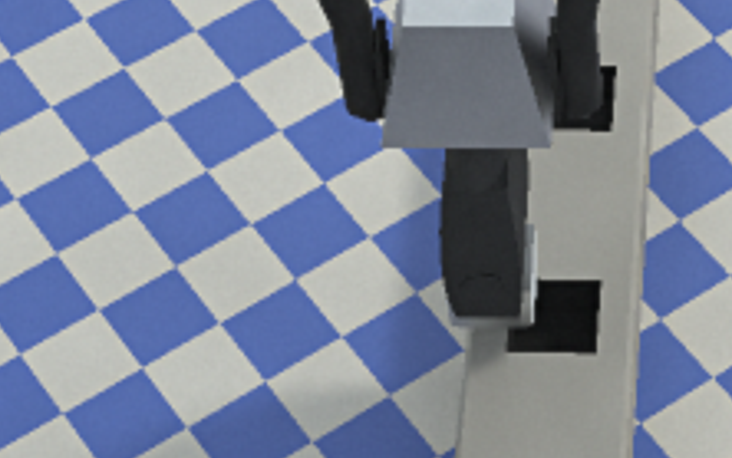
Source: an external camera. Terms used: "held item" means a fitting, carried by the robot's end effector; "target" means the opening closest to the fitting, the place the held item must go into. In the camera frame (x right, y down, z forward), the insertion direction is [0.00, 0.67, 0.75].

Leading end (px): (495, 303)
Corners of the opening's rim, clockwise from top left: (512, 278), (601, 280), (596, 353), (505, 352)
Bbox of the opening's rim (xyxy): [505, 278, 601, 353]
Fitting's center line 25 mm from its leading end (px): (484, 198)
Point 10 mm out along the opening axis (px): (550, 275)
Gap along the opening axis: 2 mm
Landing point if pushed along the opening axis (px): (496, 309)
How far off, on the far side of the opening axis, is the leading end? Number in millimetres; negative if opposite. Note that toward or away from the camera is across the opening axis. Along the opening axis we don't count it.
2
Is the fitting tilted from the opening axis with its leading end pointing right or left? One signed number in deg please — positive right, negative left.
-0.5
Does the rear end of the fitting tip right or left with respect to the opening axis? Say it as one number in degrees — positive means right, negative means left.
0.5
